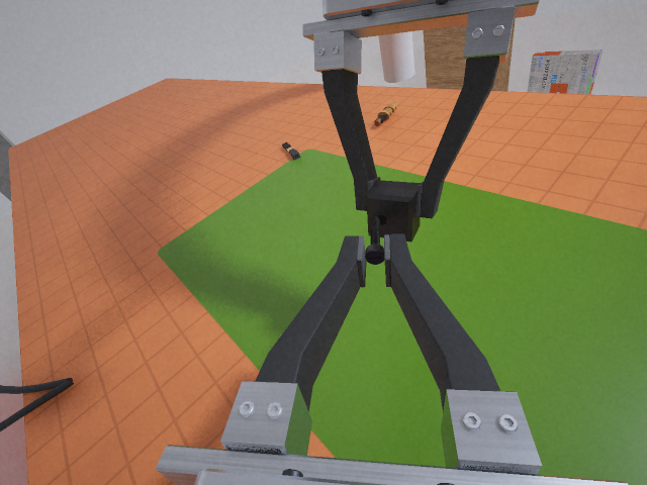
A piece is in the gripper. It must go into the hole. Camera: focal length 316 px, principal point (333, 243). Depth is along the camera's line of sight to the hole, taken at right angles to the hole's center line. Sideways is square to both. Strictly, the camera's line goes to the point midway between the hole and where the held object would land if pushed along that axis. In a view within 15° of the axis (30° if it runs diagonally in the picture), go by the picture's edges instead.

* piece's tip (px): (375, 219)
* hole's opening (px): (381, 220)
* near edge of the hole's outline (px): (384, 216)
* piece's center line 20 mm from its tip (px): (375, 241)
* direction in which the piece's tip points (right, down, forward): [0.11, -0.61, 0.78]
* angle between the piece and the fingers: 0.0°
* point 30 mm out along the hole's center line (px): (361, 248)
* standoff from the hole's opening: 0.09 cm
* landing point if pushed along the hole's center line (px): (376, 219)
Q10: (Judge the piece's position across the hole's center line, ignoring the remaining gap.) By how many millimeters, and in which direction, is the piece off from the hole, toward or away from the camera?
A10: 1.3 mm away from the camera
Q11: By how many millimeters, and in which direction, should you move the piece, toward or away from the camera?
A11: 1.3 mm toward the camera
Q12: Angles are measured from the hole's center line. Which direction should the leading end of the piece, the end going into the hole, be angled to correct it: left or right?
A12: right
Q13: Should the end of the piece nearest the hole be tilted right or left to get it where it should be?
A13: right
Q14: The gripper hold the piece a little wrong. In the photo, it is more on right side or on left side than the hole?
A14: Left side
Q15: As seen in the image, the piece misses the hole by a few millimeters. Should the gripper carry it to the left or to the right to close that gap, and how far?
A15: To the right, 2.7 mm
